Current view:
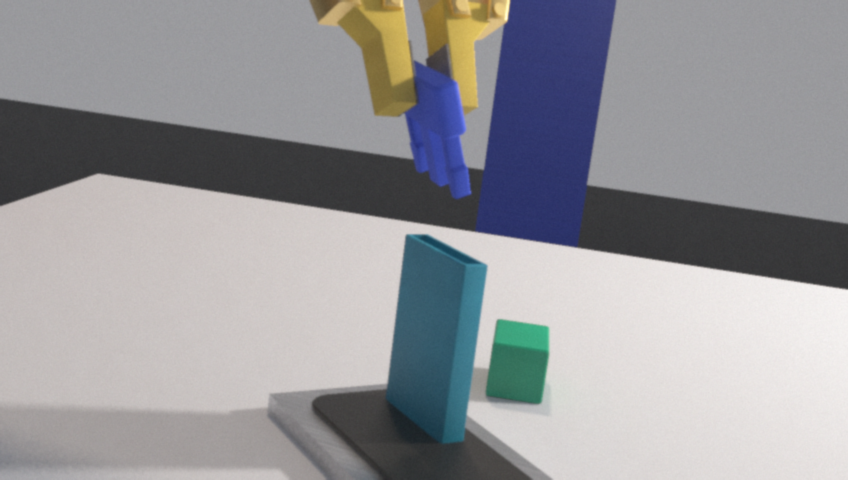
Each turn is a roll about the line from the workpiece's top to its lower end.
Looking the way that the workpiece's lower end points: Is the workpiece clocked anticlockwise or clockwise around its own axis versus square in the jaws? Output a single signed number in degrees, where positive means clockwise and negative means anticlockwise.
+6
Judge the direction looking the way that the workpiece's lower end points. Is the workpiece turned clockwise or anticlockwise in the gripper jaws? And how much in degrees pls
6° clockwise
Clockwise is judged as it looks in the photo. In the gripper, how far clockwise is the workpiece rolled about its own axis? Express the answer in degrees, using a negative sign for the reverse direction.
+6
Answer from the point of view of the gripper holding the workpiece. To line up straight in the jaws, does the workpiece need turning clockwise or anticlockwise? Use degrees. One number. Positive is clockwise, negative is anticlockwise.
-6
